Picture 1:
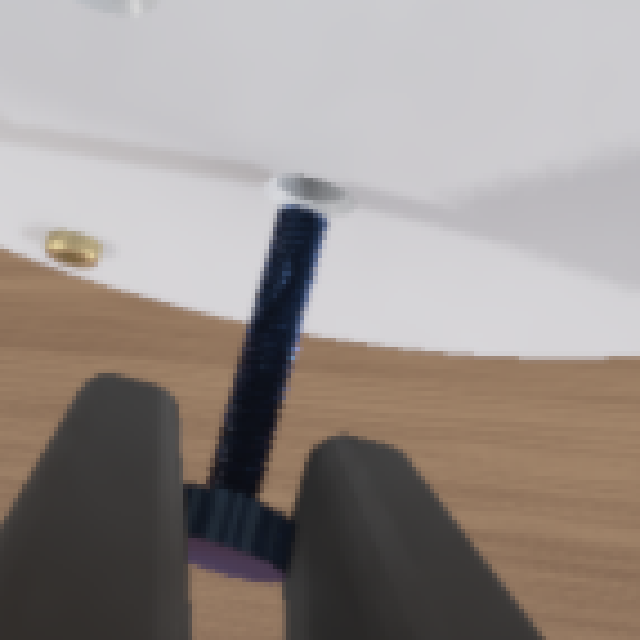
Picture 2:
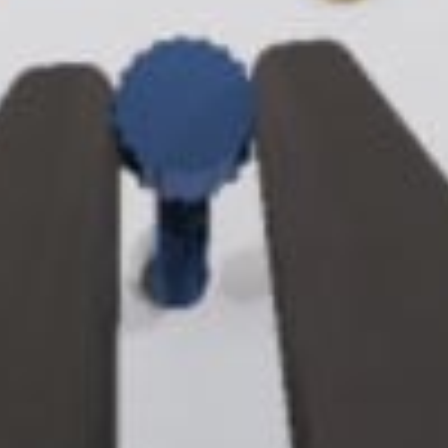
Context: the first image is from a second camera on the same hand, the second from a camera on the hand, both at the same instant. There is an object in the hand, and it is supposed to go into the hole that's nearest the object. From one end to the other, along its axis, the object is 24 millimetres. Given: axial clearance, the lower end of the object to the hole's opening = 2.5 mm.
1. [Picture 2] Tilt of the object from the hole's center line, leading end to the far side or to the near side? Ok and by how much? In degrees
1.7° to the near side
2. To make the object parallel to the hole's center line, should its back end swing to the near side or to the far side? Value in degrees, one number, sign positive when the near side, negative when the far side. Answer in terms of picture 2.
1.7
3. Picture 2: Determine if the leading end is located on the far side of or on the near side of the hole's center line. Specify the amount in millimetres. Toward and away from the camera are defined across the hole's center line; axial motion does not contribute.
2.3 mm to the near side
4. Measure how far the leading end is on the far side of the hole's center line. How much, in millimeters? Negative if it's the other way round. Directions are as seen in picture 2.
-2.3
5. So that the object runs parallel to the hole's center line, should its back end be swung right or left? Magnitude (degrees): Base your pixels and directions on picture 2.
3.7° left
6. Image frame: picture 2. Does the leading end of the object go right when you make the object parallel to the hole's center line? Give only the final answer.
Yes
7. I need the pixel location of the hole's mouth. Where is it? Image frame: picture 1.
[309, 196]
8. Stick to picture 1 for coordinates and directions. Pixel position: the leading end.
[303, 215]
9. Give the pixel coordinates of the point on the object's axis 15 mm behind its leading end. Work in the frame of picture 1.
[250, 423]
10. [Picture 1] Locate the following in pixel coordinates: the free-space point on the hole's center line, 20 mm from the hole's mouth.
[259, 474]
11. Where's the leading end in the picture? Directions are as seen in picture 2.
[181, 282]
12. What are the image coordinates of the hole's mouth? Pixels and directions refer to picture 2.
[173, 266]
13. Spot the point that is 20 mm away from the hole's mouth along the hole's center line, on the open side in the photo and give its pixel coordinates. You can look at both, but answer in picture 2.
[158, 131]
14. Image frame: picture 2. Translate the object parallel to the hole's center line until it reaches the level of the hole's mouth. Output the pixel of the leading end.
[182, 297]
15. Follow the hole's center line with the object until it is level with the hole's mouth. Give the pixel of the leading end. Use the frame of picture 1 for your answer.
[309, 184]
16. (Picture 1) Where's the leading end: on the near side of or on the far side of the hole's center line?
Near side
